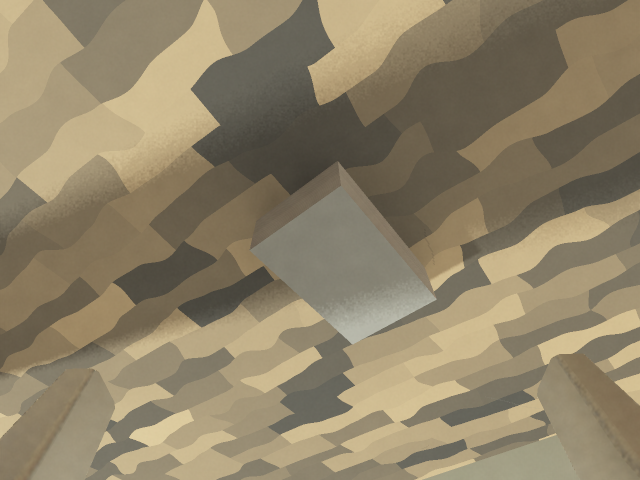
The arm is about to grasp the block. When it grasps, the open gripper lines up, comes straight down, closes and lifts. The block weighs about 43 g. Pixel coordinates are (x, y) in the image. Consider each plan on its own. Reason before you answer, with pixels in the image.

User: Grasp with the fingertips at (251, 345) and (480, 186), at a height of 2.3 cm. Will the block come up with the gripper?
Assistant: Way in: clear.
Between the pads: nothing. They close 0.3 cm short of it.
Answer: No.

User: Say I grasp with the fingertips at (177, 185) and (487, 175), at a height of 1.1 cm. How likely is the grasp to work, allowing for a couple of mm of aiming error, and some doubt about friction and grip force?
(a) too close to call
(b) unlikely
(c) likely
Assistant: Way in: clear.
The fingers overlap it by 0.9 cm from their tips.
They meet a corner or a slope.
That's too steep for friction to hold.
Answer: b
